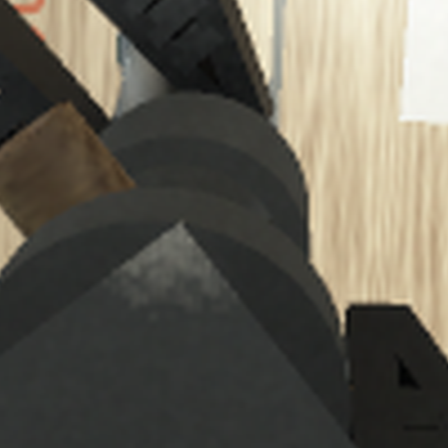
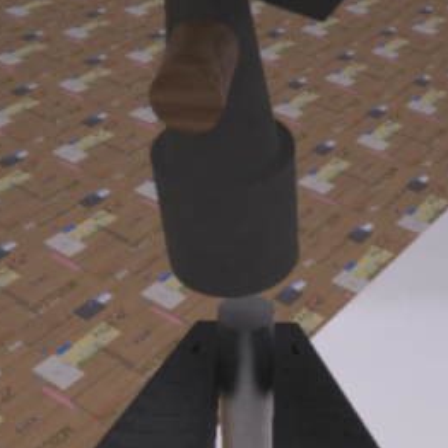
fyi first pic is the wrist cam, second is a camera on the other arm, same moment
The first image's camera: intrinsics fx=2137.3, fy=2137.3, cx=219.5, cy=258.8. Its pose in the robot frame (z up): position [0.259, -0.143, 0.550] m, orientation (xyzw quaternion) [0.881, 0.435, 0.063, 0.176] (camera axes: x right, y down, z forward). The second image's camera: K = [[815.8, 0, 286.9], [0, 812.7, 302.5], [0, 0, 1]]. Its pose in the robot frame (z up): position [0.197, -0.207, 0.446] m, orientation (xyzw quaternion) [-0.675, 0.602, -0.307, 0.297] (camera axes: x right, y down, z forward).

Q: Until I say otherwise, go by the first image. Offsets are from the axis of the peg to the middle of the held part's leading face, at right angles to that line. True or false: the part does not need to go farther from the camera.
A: True

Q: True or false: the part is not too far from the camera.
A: False
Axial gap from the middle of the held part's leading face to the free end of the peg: 9.4 mm
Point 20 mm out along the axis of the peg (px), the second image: (245, 212)

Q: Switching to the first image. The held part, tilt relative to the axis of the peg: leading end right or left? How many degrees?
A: 1° right

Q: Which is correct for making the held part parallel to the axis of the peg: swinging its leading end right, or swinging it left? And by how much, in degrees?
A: 1° left
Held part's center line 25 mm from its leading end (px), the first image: (178, 276)
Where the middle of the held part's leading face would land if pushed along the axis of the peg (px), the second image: (235, 298)
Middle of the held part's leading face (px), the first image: (192, 207)

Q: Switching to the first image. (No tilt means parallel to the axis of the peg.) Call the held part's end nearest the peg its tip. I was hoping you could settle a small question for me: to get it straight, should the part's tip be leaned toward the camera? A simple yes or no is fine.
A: Yes

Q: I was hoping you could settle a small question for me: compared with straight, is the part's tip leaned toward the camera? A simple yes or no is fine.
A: No
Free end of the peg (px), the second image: (246, 311)
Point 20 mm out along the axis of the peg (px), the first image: (142, 233)
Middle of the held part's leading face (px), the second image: (234, 254)
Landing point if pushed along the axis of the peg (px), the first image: (195, 175)

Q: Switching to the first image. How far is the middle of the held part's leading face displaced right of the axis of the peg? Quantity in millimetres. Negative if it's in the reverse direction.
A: 4.1

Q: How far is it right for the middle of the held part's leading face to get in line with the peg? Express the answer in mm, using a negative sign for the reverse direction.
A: -4.1
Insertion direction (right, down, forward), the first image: [0.02, -0.35, 0.94]
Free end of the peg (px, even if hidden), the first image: (154, 163)

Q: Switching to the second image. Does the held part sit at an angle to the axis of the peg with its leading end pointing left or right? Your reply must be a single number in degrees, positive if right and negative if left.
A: 4

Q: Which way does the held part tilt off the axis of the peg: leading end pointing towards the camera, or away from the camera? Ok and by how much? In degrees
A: 5° away

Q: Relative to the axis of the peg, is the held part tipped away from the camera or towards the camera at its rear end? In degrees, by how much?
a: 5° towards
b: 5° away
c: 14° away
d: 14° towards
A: a
